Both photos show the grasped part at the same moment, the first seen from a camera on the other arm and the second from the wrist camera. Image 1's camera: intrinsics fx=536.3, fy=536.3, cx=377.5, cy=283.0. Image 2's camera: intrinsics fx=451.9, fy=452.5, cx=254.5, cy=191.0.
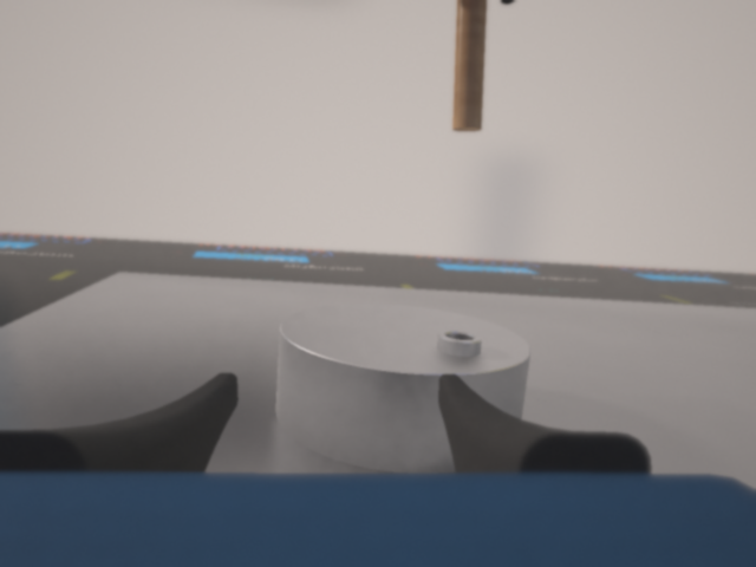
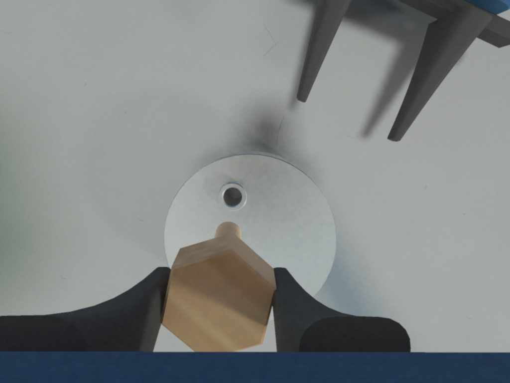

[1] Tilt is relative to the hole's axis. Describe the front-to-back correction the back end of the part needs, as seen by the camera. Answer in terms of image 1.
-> Leaning toward the camera
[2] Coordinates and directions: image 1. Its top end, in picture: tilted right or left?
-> left
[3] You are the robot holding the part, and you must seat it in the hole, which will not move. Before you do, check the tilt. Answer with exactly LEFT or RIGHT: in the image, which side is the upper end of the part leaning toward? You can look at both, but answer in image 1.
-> LEFT
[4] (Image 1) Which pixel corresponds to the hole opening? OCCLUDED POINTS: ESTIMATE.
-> (460,335)
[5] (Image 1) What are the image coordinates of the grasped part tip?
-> (467,129)
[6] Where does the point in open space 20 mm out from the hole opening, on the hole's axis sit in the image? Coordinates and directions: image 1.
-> (468,263)
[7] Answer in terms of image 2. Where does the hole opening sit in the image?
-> (232,197)
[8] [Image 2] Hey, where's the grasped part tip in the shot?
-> (228,234)
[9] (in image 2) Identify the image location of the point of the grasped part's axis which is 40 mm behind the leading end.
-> (220,289)
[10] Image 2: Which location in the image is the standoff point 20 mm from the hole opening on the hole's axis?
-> (228,204)
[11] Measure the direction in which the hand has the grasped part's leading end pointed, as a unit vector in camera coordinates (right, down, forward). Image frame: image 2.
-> [-0.02, -0.19, 0.98]
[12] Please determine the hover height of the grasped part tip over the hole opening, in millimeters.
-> 54.5 mm
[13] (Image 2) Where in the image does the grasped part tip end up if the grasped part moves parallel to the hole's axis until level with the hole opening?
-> (239,204)
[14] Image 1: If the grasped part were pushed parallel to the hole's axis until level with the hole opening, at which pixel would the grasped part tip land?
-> (445,333)
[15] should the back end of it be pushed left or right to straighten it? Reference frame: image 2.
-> left
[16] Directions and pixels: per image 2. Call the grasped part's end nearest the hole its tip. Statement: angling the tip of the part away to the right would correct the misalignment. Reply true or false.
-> true
